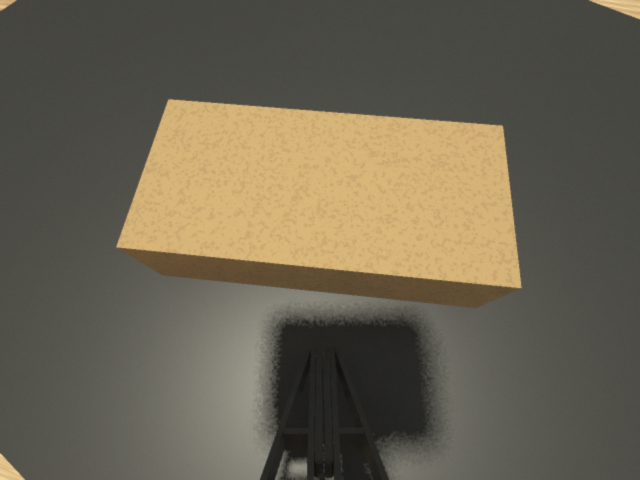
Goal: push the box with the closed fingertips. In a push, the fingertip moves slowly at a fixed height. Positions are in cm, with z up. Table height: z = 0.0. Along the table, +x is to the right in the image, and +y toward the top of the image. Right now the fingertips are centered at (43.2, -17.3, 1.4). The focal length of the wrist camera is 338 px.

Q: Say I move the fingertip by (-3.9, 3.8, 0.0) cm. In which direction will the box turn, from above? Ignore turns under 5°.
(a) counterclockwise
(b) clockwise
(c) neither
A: b
